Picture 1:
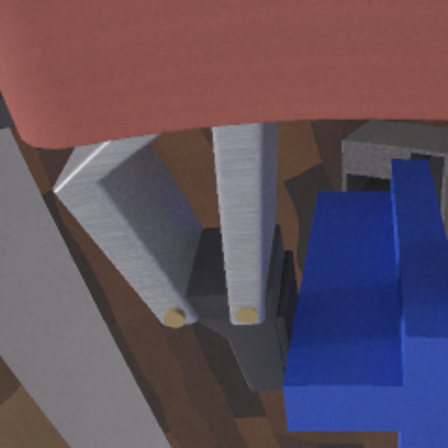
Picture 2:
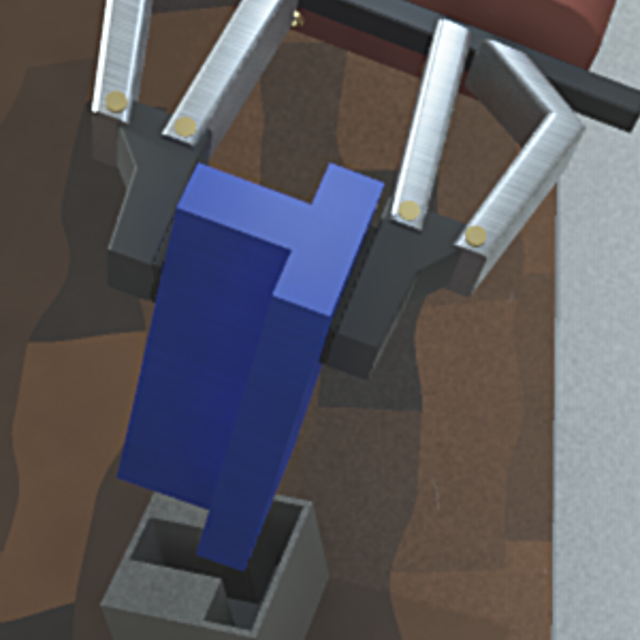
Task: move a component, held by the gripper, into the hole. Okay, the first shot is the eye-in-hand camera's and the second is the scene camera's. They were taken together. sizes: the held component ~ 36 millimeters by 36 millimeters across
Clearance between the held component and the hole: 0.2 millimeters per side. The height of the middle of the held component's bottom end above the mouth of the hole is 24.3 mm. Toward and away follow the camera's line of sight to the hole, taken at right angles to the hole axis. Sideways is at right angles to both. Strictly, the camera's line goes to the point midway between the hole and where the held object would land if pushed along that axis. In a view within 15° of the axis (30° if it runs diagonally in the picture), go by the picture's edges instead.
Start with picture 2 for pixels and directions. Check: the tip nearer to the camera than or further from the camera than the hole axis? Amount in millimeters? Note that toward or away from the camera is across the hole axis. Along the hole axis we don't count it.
Further, 3 mm

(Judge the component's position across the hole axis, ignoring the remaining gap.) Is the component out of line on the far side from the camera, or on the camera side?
On the far side from the camera, 3 mm.

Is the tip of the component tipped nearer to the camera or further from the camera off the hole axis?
Further

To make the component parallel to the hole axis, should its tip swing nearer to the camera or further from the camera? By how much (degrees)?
Nearer, 10°

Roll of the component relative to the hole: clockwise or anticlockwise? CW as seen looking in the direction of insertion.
Anticlockwise

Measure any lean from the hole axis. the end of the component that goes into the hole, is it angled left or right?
left

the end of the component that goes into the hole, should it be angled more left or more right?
right
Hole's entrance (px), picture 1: x=392, y=194
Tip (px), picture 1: x=372, y=207
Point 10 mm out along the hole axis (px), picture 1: x=384, y=203
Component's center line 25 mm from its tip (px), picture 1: x=372, y=236
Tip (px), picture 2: x=198, y=482
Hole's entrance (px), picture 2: x=208, y=552
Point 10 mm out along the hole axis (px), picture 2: x=201, y=529
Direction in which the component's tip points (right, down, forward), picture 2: [-0.31, 0.60, 0.74]
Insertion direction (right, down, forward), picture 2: [0.00, 0.68, 0.73]
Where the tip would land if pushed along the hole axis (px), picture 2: x=214, y=538
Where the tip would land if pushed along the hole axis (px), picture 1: x=393, y=185

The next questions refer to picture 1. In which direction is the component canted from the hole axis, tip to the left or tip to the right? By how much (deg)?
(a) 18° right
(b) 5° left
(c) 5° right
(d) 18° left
d

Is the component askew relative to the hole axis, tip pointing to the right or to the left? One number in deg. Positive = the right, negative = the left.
-18

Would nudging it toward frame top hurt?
Yes

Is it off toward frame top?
Yes
